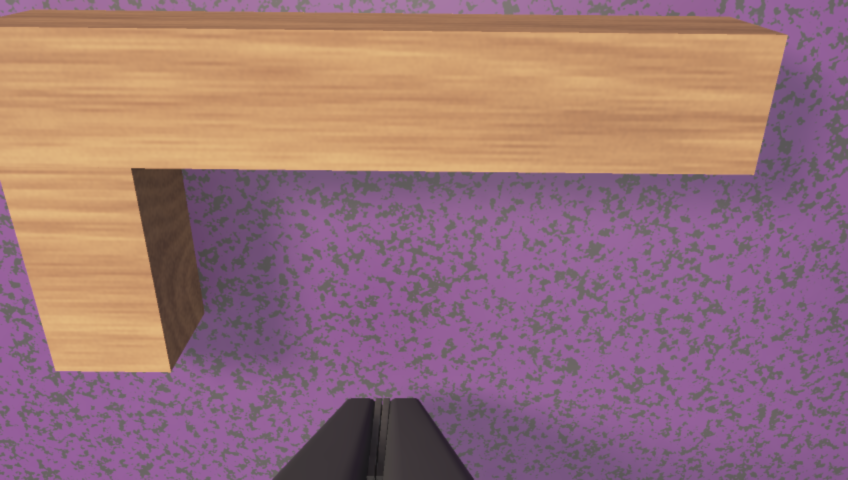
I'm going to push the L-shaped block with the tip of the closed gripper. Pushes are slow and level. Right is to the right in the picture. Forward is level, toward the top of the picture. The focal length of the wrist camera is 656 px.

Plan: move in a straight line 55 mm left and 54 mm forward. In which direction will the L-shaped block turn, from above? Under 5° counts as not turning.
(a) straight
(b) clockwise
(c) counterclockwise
b
